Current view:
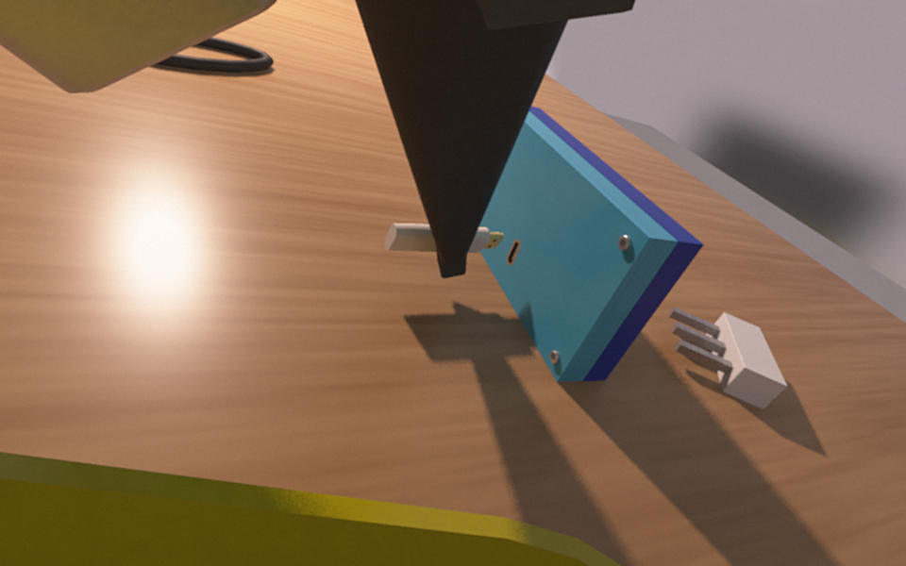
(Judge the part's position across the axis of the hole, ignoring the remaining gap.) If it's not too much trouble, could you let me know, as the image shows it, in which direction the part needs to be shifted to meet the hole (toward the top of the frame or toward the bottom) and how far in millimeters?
Toward the bottom of the frame, 3.7 mm
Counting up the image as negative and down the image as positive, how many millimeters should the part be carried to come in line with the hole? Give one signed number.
+3.7 mm
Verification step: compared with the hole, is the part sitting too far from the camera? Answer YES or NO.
NO
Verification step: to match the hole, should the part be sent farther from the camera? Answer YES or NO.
YES
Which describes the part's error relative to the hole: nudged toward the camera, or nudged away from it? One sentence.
It's nudged toward the camera.
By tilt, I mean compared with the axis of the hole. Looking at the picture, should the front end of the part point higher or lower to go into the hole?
lower
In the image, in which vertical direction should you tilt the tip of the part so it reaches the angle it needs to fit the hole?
Down
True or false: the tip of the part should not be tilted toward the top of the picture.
True
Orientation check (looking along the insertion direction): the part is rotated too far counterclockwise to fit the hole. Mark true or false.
False
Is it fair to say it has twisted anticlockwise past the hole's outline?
No
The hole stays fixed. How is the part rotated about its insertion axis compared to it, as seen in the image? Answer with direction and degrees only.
clockwise 22 degrees
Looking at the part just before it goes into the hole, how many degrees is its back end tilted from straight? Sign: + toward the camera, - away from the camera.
+4°
